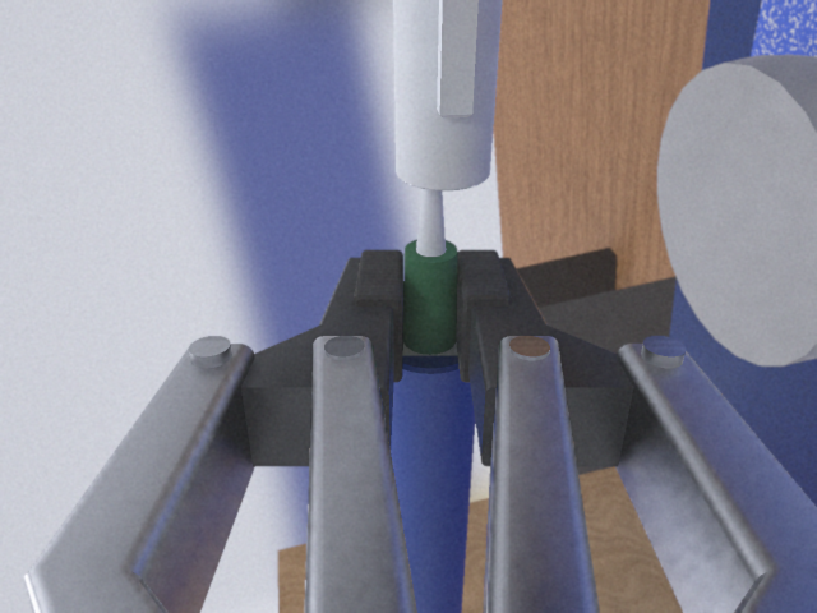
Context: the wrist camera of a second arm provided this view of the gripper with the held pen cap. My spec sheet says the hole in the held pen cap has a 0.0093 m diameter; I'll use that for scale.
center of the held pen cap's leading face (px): [442, 173]
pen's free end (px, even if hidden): [432, 181]
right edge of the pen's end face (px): [441, 181]
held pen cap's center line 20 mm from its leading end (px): [447, 14]
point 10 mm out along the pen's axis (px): [433, 108]
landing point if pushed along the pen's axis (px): [442, 180]
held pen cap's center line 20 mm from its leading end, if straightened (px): [447, 14]
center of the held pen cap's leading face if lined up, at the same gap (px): [432, 173]
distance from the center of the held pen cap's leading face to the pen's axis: 1.4 mm
